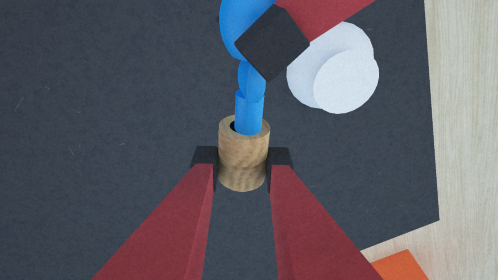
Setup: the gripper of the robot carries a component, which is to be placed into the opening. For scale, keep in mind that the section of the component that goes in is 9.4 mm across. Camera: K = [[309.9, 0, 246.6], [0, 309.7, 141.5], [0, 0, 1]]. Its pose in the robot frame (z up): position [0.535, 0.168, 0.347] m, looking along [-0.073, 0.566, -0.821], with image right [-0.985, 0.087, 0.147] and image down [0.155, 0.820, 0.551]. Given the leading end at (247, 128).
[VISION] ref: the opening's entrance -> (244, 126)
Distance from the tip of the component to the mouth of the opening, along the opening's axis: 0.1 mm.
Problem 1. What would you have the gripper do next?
Shift the component 1.1 mm to the left and 2.0 mm further from the camera. Then slide it straight in.

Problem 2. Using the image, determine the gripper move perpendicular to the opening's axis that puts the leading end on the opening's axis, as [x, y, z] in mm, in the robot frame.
[0.8, -0.1, -2.2]

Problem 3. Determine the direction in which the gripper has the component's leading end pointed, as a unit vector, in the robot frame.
[0.15, 0.99, 0.01]

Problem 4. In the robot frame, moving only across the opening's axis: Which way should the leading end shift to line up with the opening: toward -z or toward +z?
-z

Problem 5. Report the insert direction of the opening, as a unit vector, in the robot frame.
[0.15, 0.99, 0.01]

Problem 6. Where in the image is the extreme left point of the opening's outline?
(229, 125)

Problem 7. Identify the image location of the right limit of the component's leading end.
(260, 129)

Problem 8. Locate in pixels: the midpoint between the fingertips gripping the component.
(238, 47)

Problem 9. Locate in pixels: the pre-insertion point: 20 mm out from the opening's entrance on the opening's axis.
(248, 72)

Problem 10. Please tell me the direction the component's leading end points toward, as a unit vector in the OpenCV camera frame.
[-0.06, 0.84, 0.54]

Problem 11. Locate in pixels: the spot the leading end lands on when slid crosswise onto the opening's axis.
(244, 125)

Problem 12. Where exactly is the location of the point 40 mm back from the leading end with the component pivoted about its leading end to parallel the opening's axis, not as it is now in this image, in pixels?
(256, 5)

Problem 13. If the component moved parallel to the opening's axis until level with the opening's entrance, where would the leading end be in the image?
(247, 129)
